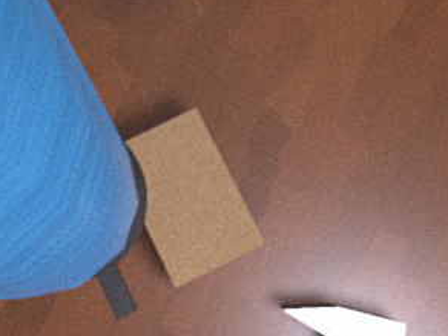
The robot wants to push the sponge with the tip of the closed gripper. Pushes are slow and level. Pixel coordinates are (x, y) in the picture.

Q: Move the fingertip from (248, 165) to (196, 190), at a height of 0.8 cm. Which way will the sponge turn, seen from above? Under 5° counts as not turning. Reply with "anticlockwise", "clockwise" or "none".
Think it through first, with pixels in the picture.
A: In the picture, it goes mostly left.
The center of mass is at (184, 196).
The push's line passes through the center of mass.
Pushing left, through the center of mass, slides it with almost no turn.
Answer: none
